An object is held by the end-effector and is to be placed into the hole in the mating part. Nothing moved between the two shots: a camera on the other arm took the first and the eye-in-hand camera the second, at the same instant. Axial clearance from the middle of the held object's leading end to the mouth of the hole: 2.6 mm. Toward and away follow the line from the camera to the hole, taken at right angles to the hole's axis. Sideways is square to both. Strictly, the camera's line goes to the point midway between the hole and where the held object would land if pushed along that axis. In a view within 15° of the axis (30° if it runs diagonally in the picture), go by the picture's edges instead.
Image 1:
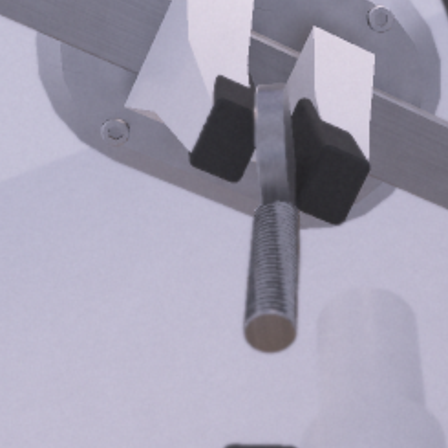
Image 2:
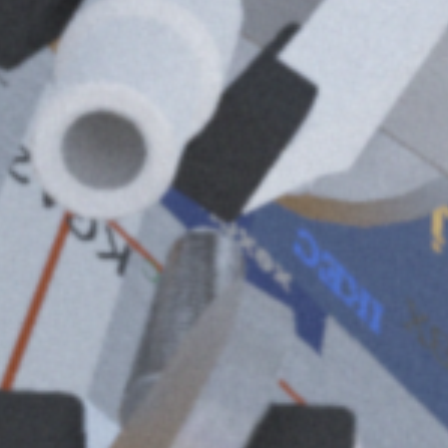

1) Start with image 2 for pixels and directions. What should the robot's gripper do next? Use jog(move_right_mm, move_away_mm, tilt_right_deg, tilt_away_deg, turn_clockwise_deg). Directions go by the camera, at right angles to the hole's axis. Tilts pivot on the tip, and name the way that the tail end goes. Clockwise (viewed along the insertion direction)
jog(-9.8, -4.5, 0, 0, 0)
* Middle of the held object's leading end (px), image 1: [269, 333]
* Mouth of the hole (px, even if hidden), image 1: [366, 326]
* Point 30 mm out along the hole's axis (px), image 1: [359, 184]
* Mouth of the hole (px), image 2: [102, 153]
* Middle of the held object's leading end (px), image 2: [206, 263]
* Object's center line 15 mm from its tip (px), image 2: [182, 353]
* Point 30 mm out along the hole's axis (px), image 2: [23, 328]
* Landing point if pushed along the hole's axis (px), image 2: [209, 249]
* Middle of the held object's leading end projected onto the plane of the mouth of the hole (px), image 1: [269, 348]
